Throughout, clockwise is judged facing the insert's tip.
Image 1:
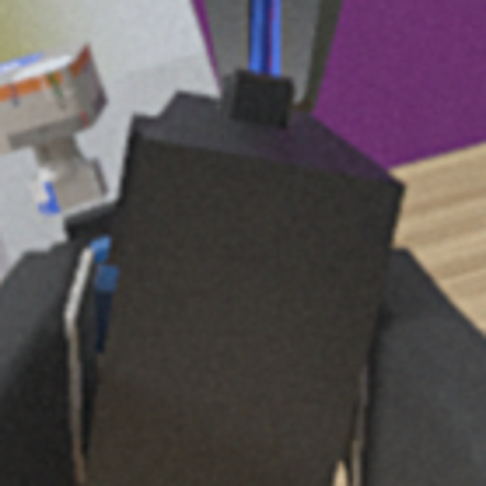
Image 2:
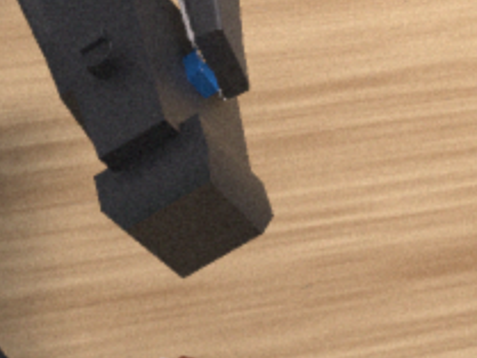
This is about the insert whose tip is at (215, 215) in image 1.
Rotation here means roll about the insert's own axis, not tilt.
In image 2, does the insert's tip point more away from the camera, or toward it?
toward
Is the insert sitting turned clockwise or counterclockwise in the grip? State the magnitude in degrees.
11° counterclockwise
